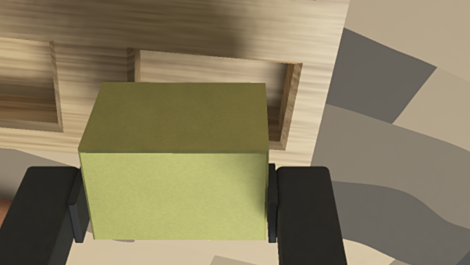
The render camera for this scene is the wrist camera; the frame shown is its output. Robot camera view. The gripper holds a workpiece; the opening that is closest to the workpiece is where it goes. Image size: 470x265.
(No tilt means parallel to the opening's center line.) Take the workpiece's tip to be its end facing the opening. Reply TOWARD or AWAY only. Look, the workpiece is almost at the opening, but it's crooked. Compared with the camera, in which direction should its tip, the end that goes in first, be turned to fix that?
TOWARD

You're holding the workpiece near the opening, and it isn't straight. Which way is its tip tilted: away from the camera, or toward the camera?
away

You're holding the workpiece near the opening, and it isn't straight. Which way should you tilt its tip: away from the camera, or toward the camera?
toward

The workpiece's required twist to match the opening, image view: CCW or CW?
CW

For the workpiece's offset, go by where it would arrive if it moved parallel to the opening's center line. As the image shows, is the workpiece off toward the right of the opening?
No
